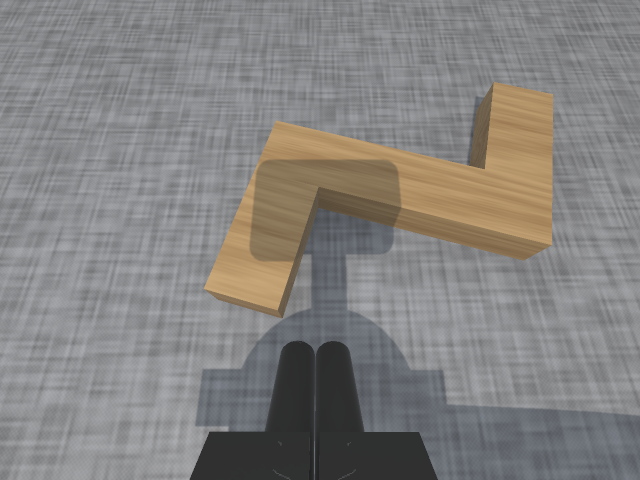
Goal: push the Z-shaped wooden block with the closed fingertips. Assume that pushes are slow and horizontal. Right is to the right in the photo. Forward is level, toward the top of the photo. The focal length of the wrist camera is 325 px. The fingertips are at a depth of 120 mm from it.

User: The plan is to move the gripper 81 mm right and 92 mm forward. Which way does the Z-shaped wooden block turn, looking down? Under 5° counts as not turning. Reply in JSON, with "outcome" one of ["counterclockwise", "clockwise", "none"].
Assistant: {"outcome": "counterclockwise"}

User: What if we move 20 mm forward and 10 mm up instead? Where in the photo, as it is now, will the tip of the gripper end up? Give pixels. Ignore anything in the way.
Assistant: (315, 300)
